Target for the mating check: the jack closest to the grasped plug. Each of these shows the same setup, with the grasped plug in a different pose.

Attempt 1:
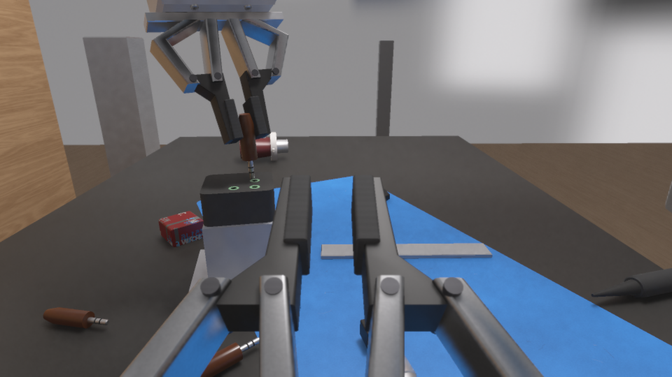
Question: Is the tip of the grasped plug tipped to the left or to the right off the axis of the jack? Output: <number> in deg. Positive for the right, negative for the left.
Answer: 3
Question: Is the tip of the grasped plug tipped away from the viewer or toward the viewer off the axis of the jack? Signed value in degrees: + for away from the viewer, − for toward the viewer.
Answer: 1
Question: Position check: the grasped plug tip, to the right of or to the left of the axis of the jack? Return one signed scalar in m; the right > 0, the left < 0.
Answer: -0.0016
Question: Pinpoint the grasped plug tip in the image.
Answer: (252, 178)
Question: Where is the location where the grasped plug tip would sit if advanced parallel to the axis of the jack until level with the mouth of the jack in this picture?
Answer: (252, 180)

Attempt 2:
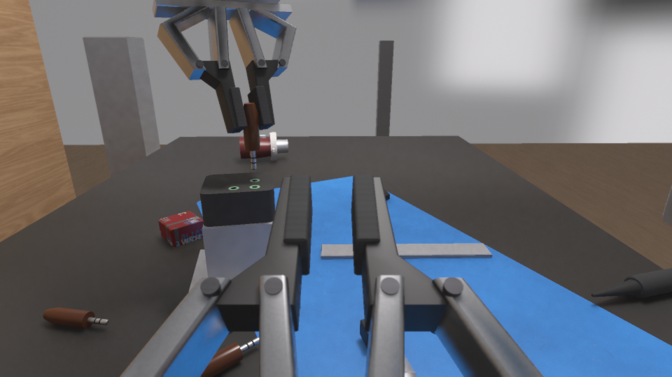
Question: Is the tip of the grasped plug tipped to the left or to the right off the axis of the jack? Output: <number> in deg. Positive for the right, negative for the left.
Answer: 0
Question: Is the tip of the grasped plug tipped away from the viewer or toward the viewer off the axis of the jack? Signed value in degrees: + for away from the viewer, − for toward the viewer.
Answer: 0
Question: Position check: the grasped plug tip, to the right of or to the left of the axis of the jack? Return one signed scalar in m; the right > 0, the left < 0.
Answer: 0.0000
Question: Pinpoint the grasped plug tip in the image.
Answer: (254, 169)
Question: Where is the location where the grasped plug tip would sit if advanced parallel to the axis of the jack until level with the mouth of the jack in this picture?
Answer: (254, 180)

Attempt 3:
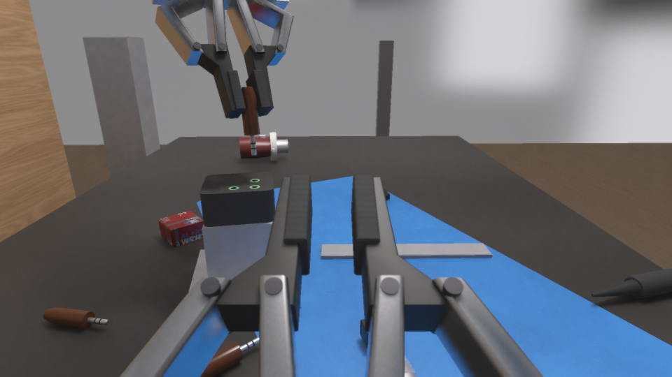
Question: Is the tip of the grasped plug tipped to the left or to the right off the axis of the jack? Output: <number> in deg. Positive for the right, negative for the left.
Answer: 2
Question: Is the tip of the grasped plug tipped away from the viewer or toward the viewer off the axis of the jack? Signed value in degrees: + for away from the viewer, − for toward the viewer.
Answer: -5
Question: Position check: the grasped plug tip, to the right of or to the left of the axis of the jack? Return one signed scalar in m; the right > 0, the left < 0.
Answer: 0.0009
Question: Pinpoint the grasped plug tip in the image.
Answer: (254, 155)
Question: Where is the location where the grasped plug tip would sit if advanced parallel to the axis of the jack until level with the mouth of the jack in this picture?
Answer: (256, 181)

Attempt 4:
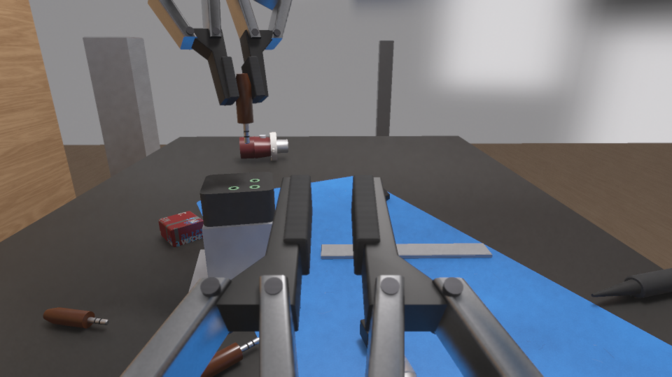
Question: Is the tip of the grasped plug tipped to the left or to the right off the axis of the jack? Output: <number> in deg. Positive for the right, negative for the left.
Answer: 0
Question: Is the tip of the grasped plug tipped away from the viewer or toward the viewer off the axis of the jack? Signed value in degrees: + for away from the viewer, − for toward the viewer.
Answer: 0
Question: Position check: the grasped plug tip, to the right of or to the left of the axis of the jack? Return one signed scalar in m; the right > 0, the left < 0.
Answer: -0.0032
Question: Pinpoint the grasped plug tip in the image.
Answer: (247, 143)
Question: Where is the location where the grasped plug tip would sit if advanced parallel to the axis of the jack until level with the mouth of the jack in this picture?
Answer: (250, 181)

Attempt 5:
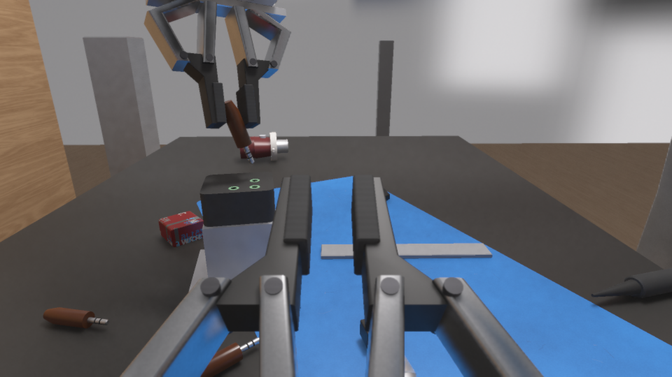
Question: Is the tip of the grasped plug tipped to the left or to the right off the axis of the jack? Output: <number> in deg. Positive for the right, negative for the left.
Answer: 17
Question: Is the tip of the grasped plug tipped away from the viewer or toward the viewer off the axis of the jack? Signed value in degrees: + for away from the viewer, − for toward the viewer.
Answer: 4
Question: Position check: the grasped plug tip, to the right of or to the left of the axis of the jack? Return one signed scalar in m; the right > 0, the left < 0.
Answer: -0.0009
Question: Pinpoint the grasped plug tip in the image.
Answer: (252, 163)
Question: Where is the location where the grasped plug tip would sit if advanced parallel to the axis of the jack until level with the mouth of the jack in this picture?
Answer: (253, 179)

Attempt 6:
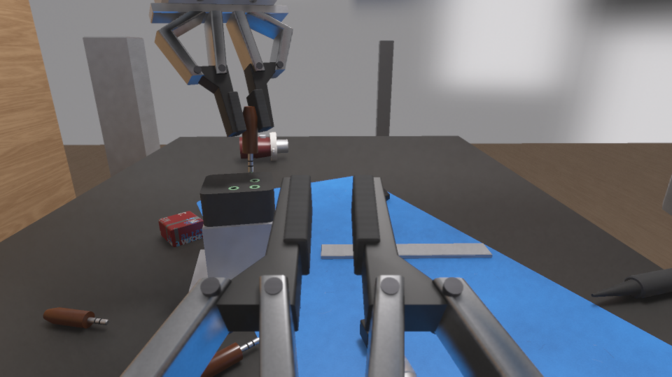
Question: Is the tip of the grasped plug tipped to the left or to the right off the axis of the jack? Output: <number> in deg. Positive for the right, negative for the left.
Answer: -3
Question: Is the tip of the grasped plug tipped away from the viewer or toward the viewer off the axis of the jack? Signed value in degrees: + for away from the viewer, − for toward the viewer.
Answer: -3
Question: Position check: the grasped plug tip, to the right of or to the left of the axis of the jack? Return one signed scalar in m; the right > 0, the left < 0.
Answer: -0.0023
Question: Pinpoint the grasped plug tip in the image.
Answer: (250, 172)
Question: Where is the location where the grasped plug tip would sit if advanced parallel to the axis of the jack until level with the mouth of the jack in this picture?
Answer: (251, 180)

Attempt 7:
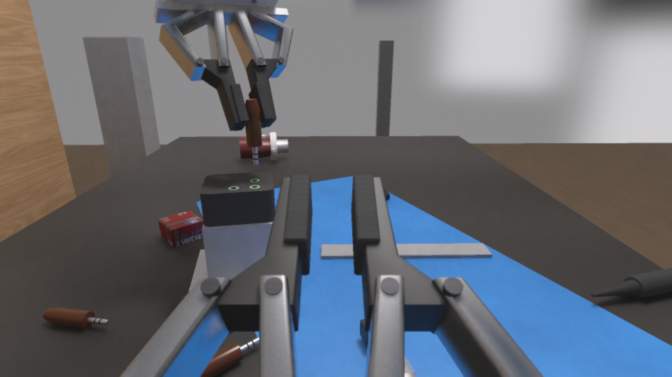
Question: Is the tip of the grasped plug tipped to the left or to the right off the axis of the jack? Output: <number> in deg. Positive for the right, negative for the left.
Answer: 0
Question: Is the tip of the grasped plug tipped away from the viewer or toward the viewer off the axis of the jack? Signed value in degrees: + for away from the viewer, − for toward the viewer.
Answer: 0
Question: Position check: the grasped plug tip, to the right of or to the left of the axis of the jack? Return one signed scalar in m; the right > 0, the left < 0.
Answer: 0.0016
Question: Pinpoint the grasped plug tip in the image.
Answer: (256, 165)
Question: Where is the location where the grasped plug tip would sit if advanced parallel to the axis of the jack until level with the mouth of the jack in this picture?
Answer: (257, 179)
